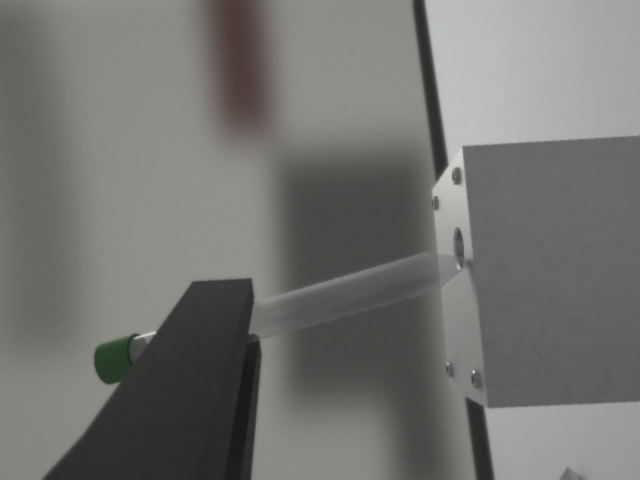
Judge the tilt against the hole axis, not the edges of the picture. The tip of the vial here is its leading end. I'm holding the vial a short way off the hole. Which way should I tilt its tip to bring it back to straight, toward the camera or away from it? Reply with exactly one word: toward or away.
away
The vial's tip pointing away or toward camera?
toward
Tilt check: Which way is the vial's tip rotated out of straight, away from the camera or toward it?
The tip is rotated 8.3° toward the camera.
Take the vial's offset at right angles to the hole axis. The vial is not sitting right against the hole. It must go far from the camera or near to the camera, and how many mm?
Far from the camera, by 8.1 mm.
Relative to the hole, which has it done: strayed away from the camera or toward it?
toward
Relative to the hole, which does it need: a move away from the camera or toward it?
away
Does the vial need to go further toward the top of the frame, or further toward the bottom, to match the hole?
Further toward the top
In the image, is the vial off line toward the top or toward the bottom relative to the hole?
Toward the bottom
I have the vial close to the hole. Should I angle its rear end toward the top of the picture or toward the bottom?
Top
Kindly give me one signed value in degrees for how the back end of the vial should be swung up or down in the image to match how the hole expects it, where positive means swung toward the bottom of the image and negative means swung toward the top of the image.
-13.3°
